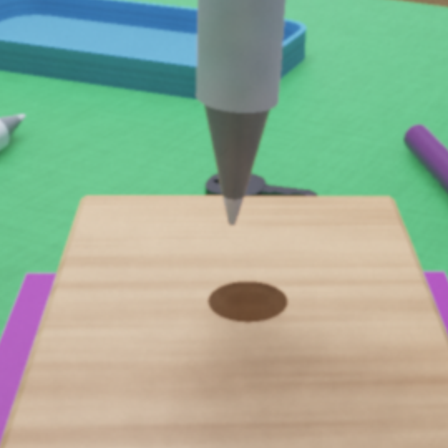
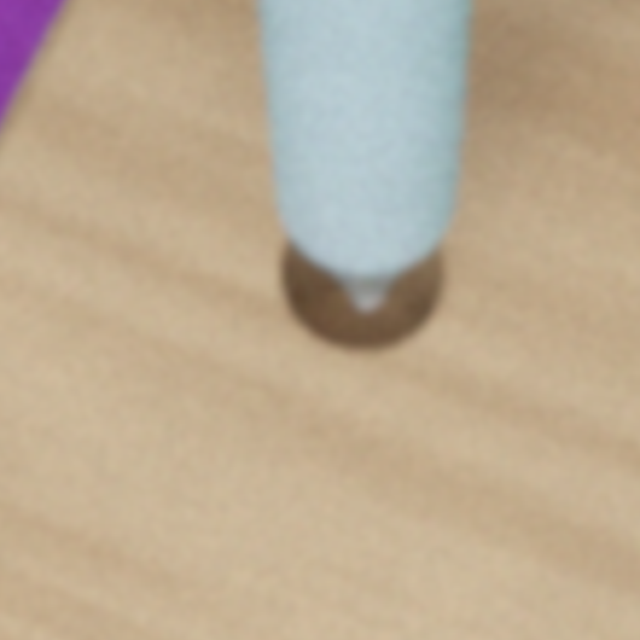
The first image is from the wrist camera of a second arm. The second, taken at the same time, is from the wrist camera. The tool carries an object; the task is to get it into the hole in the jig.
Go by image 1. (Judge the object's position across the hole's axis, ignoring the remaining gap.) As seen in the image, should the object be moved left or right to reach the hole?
Right
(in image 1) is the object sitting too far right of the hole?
no
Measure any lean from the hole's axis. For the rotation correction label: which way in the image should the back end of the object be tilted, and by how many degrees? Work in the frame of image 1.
Left, 3.0°
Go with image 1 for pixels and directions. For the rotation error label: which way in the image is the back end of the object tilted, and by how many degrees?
Right, 3.0°
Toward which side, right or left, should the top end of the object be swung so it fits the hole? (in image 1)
left
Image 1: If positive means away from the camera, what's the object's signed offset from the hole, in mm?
+6 mm
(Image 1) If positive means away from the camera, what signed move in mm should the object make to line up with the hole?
-6 mm
